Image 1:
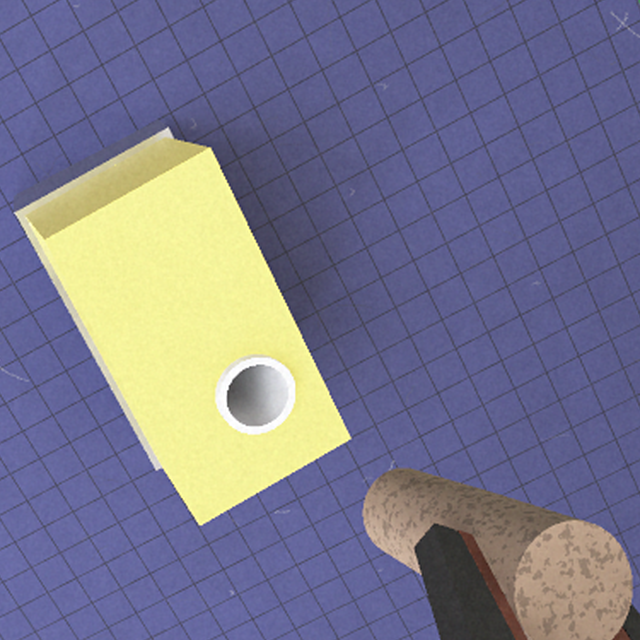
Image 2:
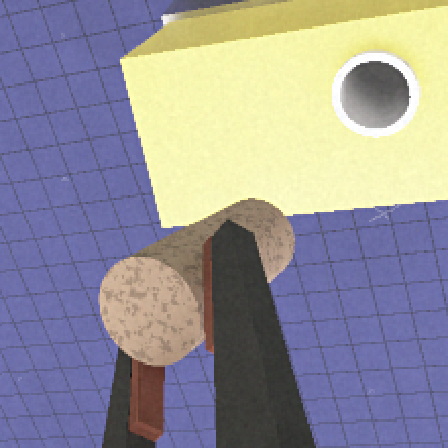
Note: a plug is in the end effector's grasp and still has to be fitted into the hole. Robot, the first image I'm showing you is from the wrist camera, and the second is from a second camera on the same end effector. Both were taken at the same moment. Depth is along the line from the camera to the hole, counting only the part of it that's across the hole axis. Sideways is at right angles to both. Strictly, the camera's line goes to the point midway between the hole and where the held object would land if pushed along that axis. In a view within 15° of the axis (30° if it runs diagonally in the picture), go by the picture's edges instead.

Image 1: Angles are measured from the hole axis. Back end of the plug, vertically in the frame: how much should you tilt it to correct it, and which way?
12.2°, down
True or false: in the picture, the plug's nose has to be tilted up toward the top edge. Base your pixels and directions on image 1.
True
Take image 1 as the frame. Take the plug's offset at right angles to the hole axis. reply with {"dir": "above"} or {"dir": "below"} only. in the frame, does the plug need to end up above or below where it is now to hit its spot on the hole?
{"dir": "below"}
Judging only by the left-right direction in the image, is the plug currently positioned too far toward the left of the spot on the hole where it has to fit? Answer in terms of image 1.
Yes
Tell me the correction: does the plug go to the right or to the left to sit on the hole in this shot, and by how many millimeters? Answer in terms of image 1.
To the right, 5.2 millimeters
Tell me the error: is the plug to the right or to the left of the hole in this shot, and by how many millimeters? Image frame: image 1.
To the left, 5.2 millimeters
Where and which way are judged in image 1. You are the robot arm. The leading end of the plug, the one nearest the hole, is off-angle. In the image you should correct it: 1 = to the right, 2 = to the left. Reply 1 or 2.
1
